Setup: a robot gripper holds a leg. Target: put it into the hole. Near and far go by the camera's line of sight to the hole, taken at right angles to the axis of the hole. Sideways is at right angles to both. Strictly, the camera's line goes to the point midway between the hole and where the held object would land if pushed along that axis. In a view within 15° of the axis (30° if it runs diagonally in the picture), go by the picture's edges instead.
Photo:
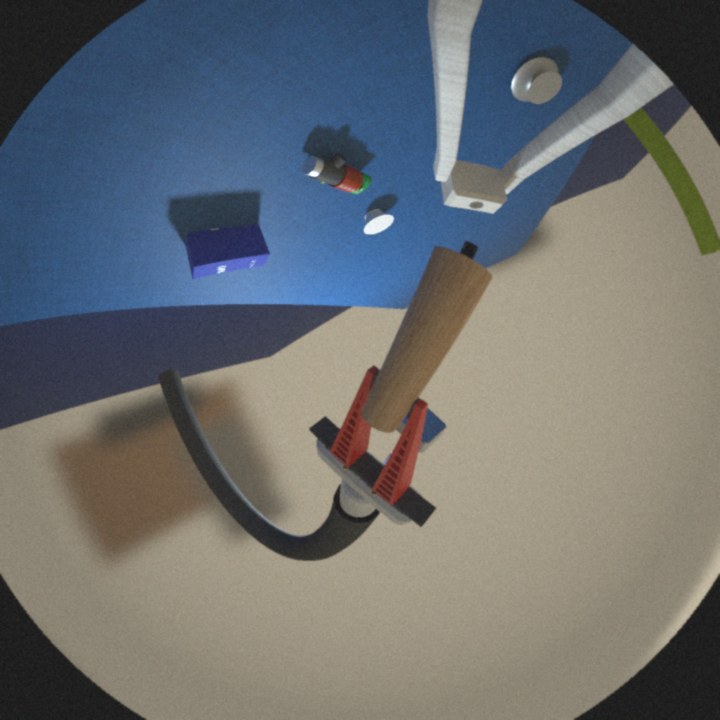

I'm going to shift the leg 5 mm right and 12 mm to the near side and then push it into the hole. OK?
Not yet. That move goes the wrong way. Tilt the leg's tail end 29.5 degrees right and 3.8 degrees to the near side, pivoting on its tip. Move the leg 5 mm right and 12 mm to the far side. Then guide it straight in.
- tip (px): (471, 244)
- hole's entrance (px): (476, 205)
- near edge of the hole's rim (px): (476, 201)
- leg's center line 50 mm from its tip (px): (426, 333)
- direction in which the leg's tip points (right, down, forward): [0.41, -0.85, -0.33]
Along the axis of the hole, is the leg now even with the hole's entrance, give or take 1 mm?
no
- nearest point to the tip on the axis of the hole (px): (482, 252)
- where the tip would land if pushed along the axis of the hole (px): (465, 195)
